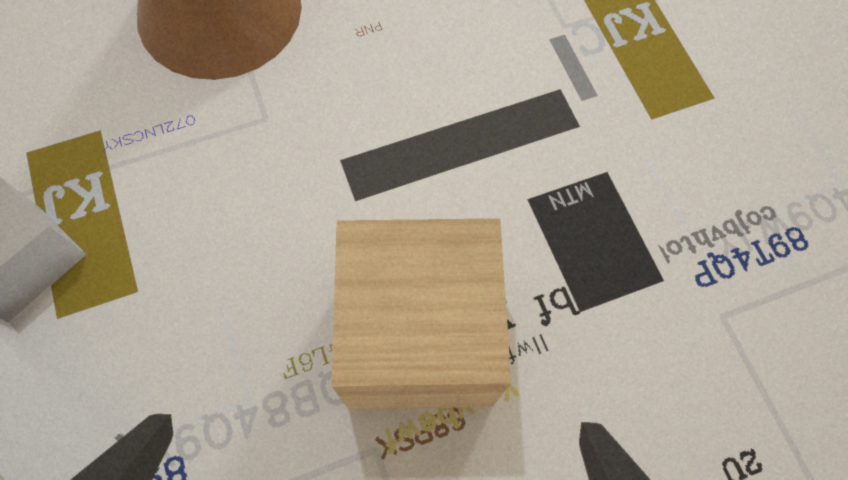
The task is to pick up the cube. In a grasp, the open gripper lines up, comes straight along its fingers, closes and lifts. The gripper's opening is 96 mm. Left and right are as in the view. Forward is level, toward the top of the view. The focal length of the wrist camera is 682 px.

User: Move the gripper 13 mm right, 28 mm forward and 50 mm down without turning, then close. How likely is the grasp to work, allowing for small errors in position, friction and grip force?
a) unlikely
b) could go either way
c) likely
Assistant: c

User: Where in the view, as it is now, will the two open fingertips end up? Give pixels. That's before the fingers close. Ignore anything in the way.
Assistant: (277, 351) and (578, 357)

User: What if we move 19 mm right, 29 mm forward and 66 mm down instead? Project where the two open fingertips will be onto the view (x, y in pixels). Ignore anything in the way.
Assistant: (304, 357) and (586, 363)

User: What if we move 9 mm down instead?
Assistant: (184, 428) and (572, 435)

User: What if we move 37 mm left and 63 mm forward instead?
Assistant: (64, 182) and (422, 189)

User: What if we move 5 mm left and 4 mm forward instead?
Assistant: (151, 408) and (555, 416)

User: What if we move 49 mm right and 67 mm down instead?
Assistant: (391, 446) and (683, 452)

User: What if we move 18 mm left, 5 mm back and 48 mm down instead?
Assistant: (162, 458) and (483, 465)
